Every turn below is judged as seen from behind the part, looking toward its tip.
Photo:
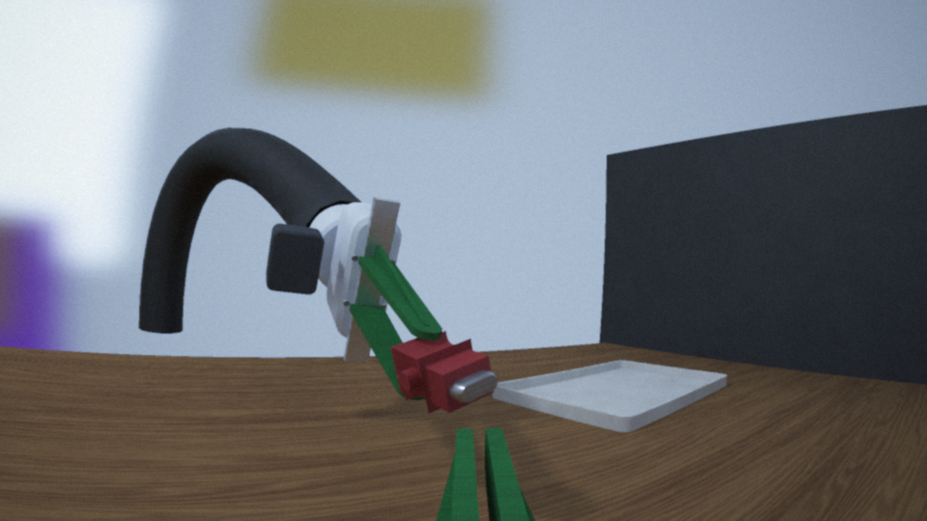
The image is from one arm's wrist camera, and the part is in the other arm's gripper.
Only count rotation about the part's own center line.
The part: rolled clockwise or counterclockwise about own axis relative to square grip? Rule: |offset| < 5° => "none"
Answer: clockwise

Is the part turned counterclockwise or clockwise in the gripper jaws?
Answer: clockwise

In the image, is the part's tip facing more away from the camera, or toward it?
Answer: toward
